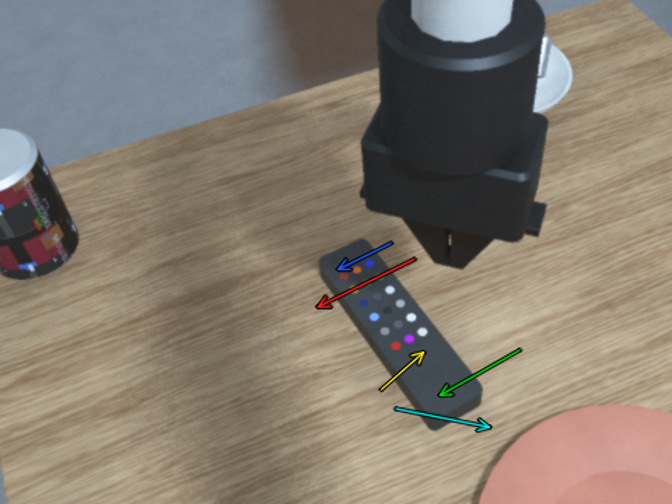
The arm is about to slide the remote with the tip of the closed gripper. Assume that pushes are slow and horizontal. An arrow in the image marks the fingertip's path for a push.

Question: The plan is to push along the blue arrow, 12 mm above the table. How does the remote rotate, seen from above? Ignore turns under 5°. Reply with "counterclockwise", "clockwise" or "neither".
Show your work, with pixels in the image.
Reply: The push goes from [391, 243] to [338, 269].
In the image, it goes mostly left.
The center of mass is at [395, 327].
The push's line passes above the center of mass.
Pushing left, above the center of mass, turns it counterclockwise.
Answer: counterclockwise
